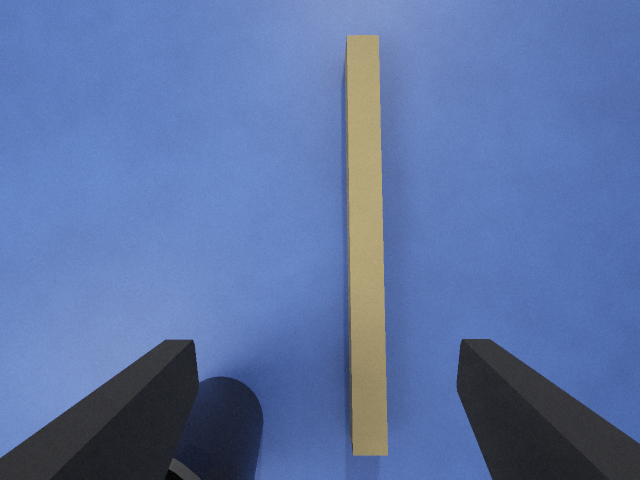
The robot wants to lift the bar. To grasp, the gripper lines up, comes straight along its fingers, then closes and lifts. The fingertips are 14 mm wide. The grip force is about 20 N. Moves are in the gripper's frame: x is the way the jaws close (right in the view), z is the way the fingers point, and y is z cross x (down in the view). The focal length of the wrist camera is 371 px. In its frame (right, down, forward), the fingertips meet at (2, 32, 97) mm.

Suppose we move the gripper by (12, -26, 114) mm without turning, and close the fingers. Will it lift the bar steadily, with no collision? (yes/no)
no

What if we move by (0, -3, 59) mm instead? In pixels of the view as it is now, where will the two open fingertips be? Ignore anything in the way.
(244, 273) and (409, 272)

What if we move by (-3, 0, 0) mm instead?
(183, 364) and (444, 364)

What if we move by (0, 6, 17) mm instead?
(217, 348) and (437, 348)

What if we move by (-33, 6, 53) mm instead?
(160, 300) and (328, 299)
